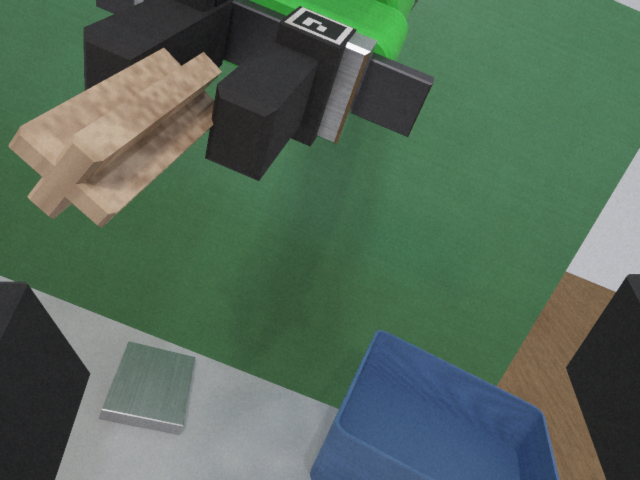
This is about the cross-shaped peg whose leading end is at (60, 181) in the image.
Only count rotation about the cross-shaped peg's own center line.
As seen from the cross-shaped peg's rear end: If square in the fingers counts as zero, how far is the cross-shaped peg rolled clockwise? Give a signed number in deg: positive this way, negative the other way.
-29
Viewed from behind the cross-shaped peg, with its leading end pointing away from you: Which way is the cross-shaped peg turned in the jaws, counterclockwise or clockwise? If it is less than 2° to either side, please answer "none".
counterclockwise
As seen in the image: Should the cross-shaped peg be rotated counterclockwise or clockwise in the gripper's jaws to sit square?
counterclockwise
